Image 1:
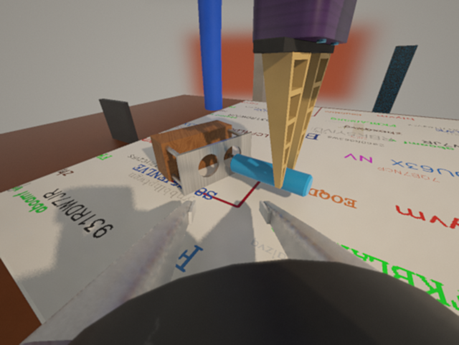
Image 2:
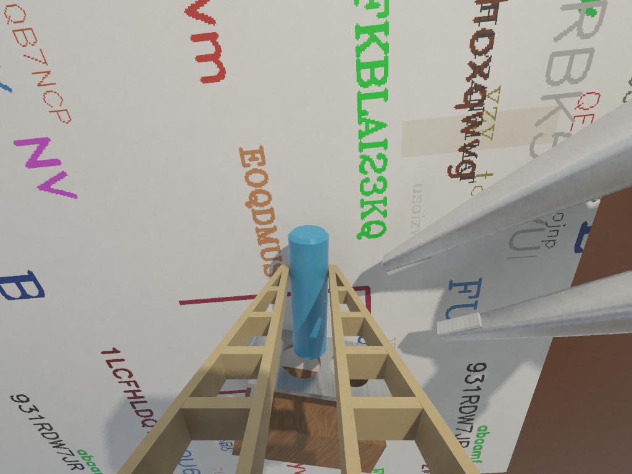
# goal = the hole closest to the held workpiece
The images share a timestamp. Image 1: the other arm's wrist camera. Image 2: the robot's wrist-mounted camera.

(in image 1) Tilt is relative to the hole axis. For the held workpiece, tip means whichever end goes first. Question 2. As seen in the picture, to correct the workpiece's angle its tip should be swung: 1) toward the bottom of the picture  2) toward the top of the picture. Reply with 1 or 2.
2
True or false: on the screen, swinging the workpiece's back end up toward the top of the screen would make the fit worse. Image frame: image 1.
True
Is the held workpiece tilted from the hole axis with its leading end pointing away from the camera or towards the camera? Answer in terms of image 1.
Towards
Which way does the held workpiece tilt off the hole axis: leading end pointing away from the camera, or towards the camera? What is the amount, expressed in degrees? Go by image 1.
Towards, 10.3 deg
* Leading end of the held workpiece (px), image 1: (234, 162)
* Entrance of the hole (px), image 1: (232, 156)
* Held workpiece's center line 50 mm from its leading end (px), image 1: (275, 175)
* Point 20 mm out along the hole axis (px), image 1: (244, 162)
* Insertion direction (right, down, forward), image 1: [-0.63, -0.39, 0.67]
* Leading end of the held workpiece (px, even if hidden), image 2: (309, 348)
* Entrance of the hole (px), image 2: (300, 359)
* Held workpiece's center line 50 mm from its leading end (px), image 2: (309, 284)
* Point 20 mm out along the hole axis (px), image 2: (307, 337)
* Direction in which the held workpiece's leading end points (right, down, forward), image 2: [0.00, 0.90, 0.43]
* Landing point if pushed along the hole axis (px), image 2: (307, 357)
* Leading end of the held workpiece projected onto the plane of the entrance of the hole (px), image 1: (230, 159)
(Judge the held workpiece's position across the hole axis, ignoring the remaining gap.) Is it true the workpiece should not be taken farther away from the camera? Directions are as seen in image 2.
Yes
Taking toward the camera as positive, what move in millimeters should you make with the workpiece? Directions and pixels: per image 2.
3.5 mm
